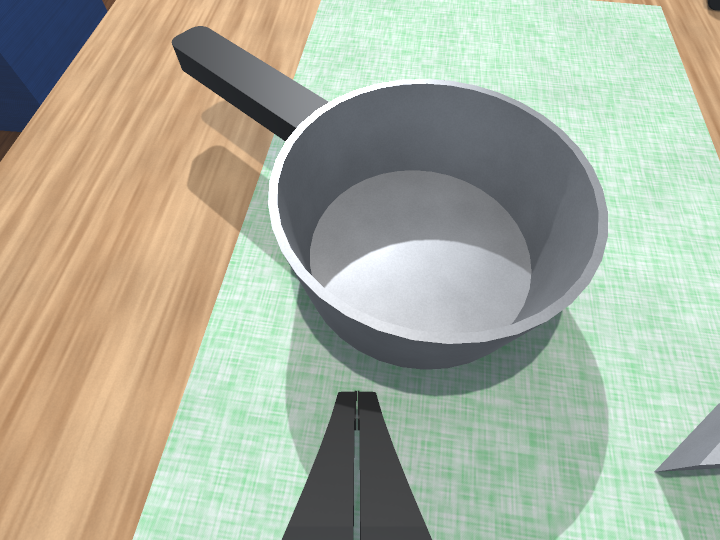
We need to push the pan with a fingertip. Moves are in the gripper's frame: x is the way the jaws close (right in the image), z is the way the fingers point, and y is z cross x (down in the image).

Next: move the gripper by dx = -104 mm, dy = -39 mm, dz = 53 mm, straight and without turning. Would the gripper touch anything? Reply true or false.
false

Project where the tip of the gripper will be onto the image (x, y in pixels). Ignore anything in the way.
[123, 250]

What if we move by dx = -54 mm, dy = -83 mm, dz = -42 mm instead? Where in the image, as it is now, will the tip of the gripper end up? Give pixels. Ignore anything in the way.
[93, 193]
